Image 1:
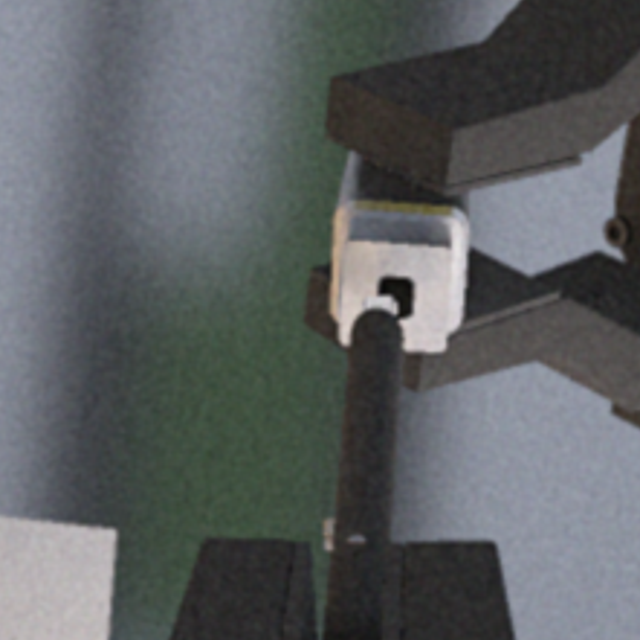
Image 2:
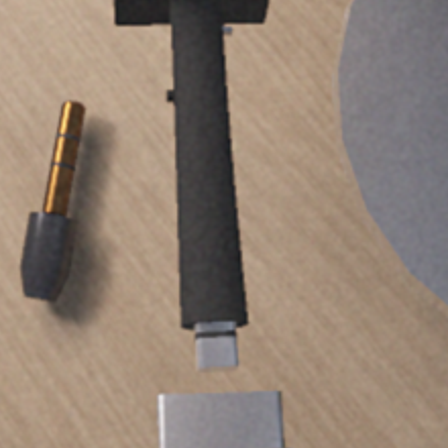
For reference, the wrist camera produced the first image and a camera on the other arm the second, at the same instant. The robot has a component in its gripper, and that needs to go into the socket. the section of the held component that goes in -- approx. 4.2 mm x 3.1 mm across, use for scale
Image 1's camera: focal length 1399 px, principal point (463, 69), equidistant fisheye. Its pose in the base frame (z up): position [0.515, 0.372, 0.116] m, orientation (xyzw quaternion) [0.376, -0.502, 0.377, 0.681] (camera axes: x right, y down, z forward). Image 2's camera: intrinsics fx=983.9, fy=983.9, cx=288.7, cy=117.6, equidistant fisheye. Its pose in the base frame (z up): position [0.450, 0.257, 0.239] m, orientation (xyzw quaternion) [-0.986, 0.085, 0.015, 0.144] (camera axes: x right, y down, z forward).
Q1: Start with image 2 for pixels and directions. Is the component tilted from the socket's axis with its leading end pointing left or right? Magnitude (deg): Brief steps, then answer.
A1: Leading end at (217, 369)
30 mm back along its center line: (201, 101)
If it were straight, that would be at (208, 104)
The difference has a component of 7.4 px left
At about 8.95 px/mm, that's 7.4 / 8.95 = 0.8 mm
Its tail end leans asin(0.8 / 30) = 2° that way, so its leading end points right
Final answer: 2° right
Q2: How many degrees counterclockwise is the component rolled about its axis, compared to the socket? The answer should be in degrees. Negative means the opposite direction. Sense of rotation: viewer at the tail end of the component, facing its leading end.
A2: 4
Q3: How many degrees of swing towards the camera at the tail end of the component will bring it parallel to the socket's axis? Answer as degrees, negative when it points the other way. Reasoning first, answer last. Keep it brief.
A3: Leading end at (217, 369)
30 mm back along its center line: (201, 101)
If it were straight, that would be at (208, 104)
The difference has a component of 3.3 px closer to the camera
At about 4.12 px/mm, that's 3.3 / 4.12 = 0.8 mm
Its tail end leans asin(0.8 / 30) = 2° that way, so its leading end points farther from the camera
Final answer: -2
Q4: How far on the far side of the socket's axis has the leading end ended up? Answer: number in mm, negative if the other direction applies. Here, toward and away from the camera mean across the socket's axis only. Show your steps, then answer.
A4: Image 2: leading end at (217, 369), socket at (219, 402)
Image 1: leading end at (379, 314), socket at (395, 297)
Let g be the gap along the axis, d the offset away from image 2's camera, and s the offset to the right in image 2
s ≈ 0.0 mm
In image 2 it looks 3.4 mm out along the axis: 0.99 g - 0.17 d = 3.4
In image 1 it looks -1.4 mm across the axis (right is positive): -1.0 d - 0.05 s = -1.4
Solving: g = 3.7 mm, d = 1.4 mm
Final answer: 1.4
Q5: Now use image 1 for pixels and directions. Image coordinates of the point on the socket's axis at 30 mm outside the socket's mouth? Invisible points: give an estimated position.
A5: (375, 472)
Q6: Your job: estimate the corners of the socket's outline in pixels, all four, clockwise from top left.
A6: (378, 274), (415, 277), (412, 320), (376, 317)
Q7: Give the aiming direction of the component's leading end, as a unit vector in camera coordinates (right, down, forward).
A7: [-0.01, -0.35, 0.94]
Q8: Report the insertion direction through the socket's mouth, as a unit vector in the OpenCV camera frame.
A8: [0.01, -0.32, 0.95]
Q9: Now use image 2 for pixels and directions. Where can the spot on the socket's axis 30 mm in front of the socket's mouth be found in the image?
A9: (209, 128)
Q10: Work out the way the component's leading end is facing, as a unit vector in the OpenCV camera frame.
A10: [0.09, 0.91, -0.42]
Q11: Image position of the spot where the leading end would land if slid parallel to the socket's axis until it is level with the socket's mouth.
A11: (219, 404)
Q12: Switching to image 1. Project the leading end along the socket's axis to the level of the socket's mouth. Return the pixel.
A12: (381, 296)
